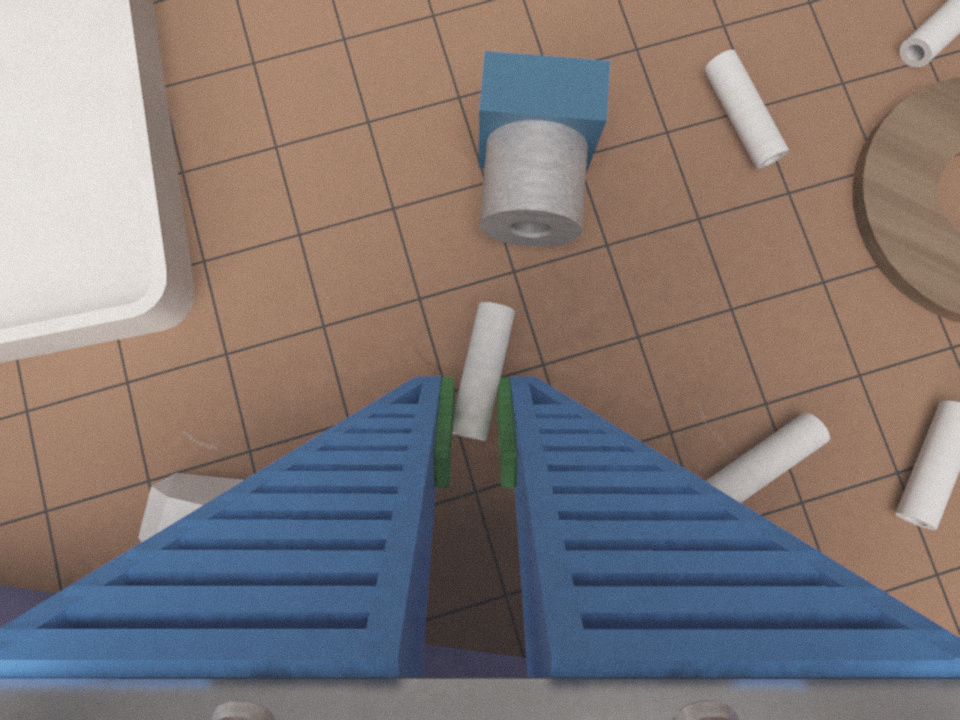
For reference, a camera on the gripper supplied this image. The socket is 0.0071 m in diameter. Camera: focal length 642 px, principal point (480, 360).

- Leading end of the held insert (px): (496, 308)
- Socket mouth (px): (530, 229)
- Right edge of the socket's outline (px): (549, 230)
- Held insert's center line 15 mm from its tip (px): (478, 388)
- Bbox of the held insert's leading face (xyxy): [479, 302, 514, 314]
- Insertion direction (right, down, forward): [0.08, -0.98, 0.15]
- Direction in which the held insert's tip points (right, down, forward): [0.22, -0.96, 0.15]
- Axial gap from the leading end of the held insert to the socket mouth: 15.7 mm
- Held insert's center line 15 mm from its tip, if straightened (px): (490, 390)
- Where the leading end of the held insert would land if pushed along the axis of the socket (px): (503, 225)
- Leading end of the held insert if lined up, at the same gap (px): (524, 311)

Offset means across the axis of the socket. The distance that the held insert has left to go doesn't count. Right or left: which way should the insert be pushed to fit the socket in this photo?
It should be pushed to the right.

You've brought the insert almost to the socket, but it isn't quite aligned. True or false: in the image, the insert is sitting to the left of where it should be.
True

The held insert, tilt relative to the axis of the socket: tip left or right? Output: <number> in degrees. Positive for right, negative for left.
8

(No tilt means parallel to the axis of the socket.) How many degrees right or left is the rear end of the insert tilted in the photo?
8° left.

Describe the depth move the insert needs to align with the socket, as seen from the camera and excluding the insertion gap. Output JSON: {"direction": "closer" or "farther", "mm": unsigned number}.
{"direction": "farther", "mm": 1.1}

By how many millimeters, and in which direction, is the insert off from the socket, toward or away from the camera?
1.1 mm toward the camera

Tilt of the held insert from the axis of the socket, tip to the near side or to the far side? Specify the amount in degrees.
1 deg to the far side
